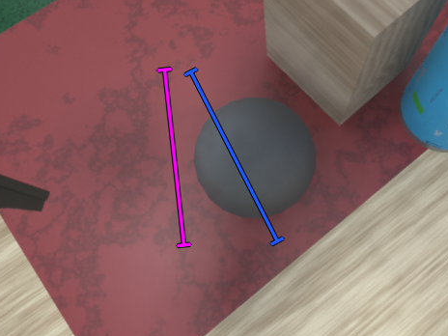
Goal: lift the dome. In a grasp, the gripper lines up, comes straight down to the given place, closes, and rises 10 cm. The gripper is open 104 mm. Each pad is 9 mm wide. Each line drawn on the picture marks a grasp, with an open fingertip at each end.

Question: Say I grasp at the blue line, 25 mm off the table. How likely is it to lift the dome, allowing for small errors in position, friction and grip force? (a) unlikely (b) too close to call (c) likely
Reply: a
